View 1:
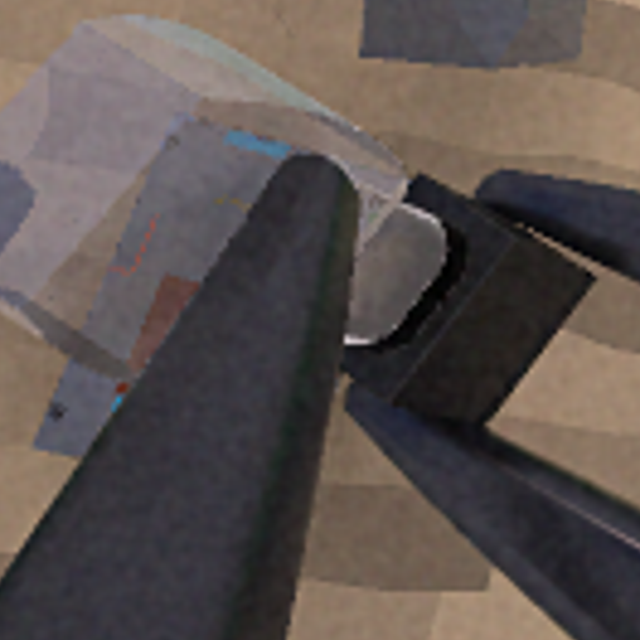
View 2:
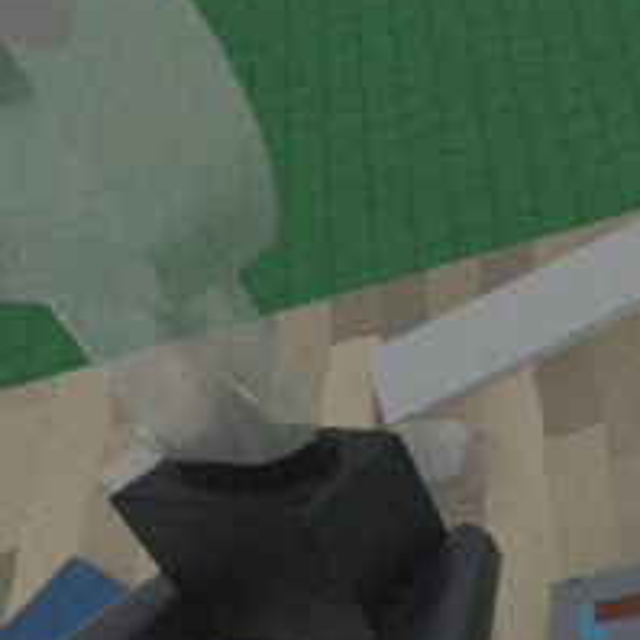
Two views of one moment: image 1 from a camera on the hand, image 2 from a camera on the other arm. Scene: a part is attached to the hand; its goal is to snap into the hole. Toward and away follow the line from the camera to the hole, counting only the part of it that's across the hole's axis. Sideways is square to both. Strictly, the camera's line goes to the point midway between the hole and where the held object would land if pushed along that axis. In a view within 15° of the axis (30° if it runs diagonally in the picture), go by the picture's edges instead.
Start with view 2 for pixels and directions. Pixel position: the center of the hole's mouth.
x=259, y=461
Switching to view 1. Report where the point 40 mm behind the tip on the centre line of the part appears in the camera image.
x=141, y=192
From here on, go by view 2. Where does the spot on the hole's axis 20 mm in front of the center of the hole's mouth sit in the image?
x=151, y=283
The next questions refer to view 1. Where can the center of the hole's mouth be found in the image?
x=402, y=284
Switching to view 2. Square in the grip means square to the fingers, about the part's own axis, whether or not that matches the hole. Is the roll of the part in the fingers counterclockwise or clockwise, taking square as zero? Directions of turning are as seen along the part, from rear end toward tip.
clockwise
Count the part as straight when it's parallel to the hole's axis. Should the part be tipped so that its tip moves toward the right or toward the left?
Its tip should move toward the left.
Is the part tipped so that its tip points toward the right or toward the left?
Its tip points toward the right.
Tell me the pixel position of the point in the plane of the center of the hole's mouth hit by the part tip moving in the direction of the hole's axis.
x=259, y=461
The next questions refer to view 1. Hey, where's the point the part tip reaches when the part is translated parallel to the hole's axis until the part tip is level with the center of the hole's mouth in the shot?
x=403, y=283
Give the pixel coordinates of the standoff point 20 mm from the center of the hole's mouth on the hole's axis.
x=291, y=243
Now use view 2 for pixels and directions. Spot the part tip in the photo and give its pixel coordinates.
x=244, y=436
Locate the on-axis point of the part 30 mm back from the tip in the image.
x=44, y=144
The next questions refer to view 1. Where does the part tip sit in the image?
x=387, y=277
